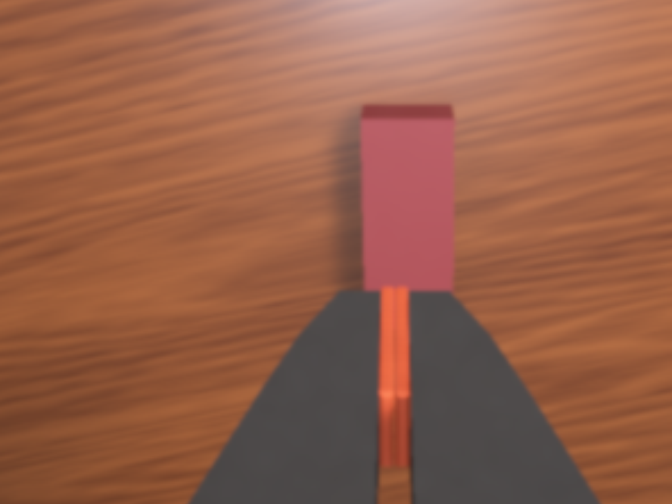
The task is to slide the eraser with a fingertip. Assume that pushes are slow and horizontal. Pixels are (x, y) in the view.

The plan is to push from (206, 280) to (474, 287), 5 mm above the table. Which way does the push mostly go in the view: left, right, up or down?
right

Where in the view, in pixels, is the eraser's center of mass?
(408, 217)

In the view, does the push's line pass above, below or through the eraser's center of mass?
Below it

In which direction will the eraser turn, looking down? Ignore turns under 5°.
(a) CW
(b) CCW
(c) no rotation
b
